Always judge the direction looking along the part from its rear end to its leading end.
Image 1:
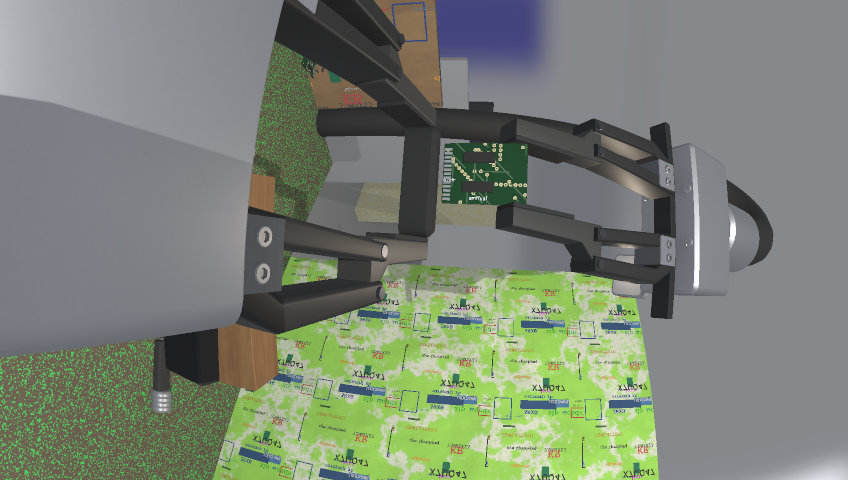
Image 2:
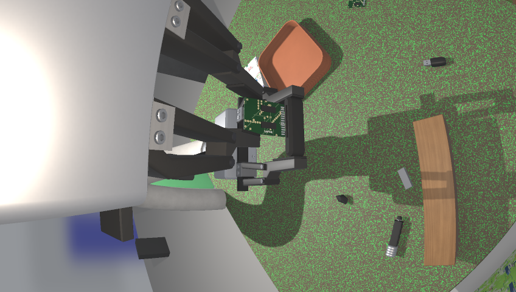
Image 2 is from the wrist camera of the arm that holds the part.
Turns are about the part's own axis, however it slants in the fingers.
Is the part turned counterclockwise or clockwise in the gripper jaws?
Counterclockwise
